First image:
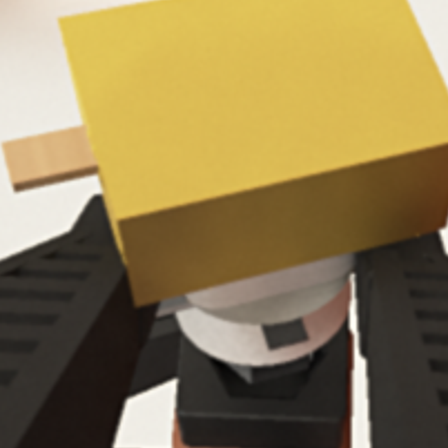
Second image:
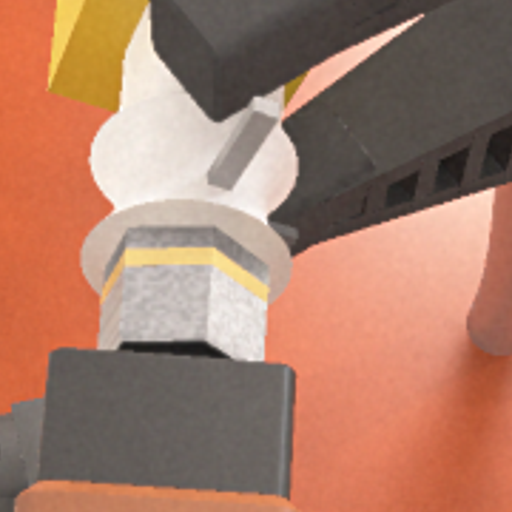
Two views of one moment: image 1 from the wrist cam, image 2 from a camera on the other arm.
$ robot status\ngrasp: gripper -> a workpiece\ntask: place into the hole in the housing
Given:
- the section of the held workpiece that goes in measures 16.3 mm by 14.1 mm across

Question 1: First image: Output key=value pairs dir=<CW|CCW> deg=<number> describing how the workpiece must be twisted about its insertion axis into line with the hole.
dir=CW deg=20

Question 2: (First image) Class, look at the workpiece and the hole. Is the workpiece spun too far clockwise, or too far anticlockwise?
anticlockwise
